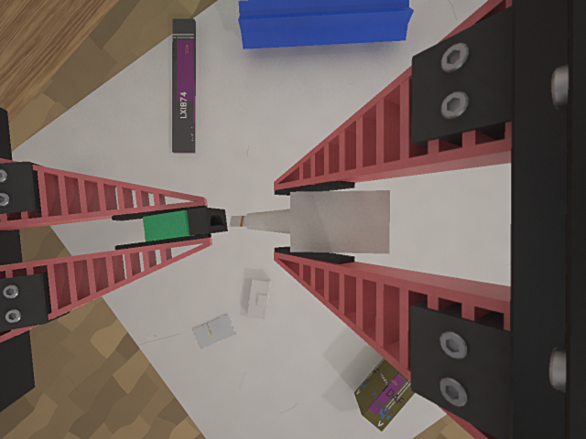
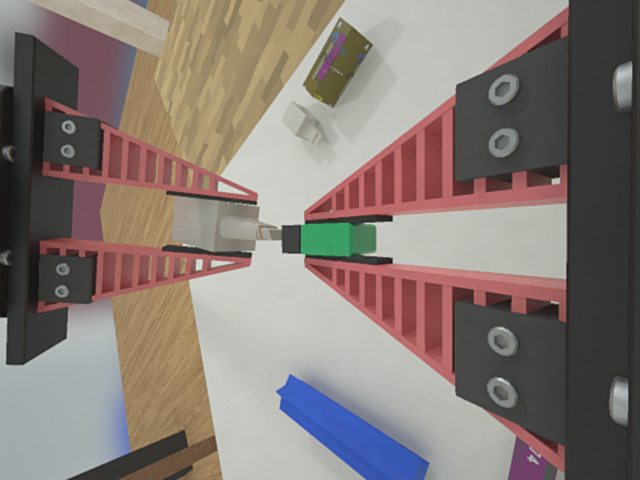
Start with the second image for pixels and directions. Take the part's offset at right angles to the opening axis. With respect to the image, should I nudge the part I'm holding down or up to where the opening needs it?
down
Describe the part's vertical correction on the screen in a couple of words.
Move it down
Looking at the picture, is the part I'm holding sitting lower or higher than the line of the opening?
higher
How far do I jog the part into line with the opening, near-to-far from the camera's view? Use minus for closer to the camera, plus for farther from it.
+1 mm
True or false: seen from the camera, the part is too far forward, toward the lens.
True
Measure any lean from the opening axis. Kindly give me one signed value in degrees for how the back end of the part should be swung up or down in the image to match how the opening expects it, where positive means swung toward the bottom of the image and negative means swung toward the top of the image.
+8°
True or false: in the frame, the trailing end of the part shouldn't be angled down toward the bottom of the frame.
False
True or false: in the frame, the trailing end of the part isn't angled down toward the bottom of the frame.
True
